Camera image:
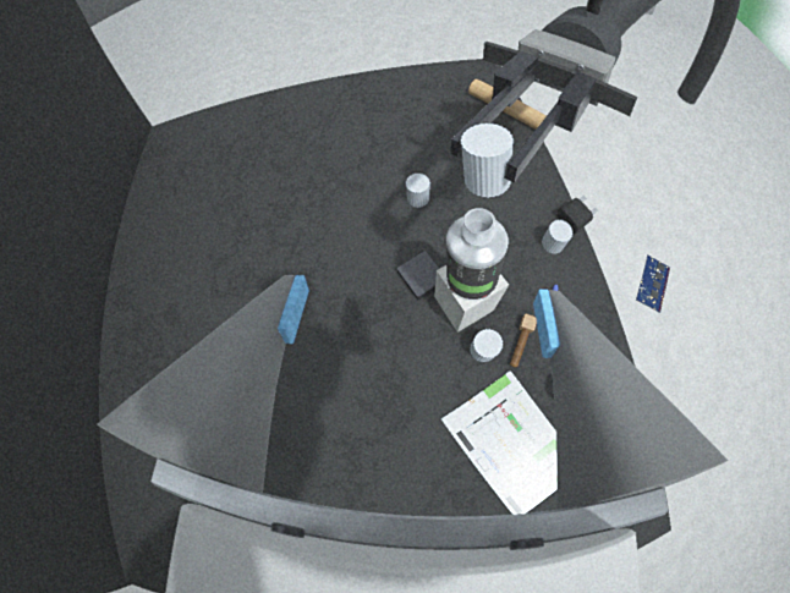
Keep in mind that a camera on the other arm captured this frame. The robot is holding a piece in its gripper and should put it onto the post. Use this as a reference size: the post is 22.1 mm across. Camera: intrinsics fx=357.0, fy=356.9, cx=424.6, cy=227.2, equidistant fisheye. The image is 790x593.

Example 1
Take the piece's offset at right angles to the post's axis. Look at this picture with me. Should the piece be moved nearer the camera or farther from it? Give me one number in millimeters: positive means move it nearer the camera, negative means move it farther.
+4 mm

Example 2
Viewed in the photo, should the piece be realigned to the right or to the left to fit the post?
Left

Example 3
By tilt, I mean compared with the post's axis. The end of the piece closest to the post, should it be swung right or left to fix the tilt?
It should be swung left.

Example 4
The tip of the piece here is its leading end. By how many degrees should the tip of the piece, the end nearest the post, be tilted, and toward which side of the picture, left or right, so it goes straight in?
5.1° to the left

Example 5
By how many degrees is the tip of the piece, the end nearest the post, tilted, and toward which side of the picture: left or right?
5.1° to the right
